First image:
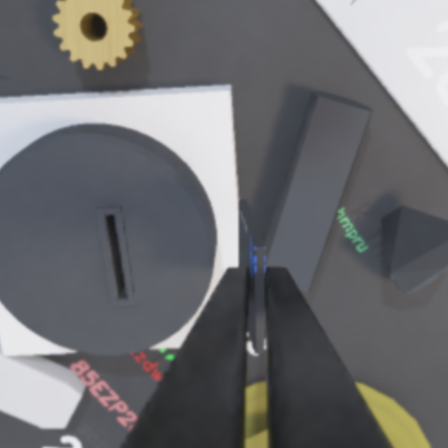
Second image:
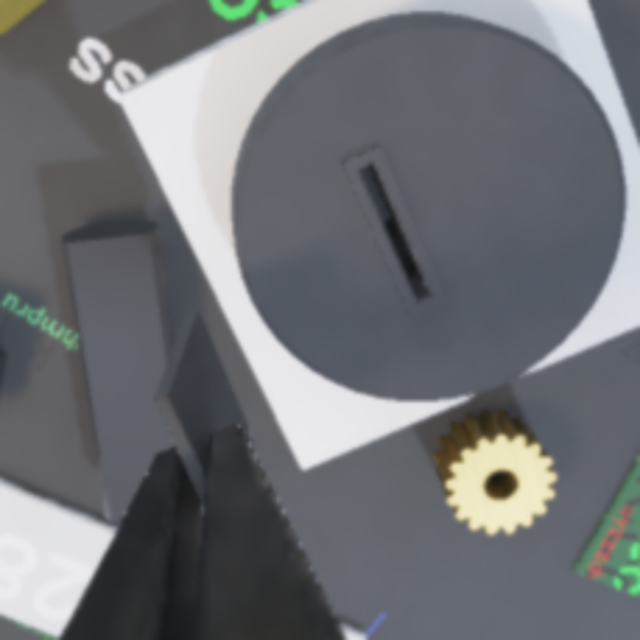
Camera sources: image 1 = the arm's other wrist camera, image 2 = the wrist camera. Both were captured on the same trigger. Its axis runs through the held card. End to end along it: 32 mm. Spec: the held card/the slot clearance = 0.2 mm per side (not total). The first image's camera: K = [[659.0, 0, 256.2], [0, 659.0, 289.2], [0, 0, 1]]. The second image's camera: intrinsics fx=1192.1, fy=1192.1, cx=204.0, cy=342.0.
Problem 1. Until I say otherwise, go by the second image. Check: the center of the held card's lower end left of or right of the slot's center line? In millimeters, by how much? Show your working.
Leading end at [221, 376], slot at [395, 233]
Gap along the axis ≈ 11.4 mm
Pushed straight in, it lands at [220, 352]
Its miss has a component of 201.1 px left
Scale that way ≈ 6.1 px/mm
Offset = 201.1 / 6.1 = 33.0 mm
Final answer: Left, 33.0 mm
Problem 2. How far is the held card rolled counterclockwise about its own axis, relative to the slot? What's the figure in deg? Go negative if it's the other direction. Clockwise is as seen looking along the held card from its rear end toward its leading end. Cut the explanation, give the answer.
-4
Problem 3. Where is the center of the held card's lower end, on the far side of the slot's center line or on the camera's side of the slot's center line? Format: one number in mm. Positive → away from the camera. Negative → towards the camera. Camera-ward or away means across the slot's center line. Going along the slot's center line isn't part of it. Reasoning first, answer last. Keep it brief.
The second image: leading end at [221, 376], slot at [395, 233]
The first image: leading end at [242, 246], slot at [116, 258]
Let g be the gap along the axis, d the offset away from the second image's camera, and s the offset to the right in the second image
s ≈ -33.0 mm
In the second image it looks 4.5 mm out along the axis: 0.29 g + 0.92 d + 0.28 s = 4.5
In the first image it looks -16.4 mm out along the axis: 0.43 g - 0.83 d + 0.35 s = -16.4
Solving: g = 10.9 mm, d = 11.5 mm
Final answer: +11.5
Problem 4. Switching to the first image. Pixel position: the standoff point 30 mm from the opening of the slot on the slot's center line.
[90, 309]
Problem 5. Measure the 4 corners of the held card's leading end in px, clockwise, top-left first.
[237, 199], [246, 199], [246, 290], [238, 290]
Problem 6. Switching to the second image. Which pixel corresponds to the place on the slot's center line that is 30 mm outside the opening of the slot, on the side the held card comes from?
[428, 286]
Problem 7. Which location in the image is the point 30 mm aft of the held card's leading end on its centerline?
[197, 466]
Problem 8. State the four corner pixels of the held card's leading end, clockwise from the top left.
[186, 311], [198, 307], [254, 438], [242, 442]
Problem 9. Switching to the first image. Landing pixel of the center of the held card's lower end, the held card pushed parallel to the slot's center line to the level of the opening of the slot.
[243, 230]
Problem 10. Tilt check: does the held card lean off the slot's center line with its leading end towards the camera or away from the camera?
Away
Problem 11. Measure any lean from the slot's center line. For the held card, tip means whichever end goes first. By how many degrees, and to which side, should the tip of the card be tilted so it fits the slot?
7° to the right
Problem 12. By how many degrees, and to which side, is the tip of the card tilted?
7° to the left
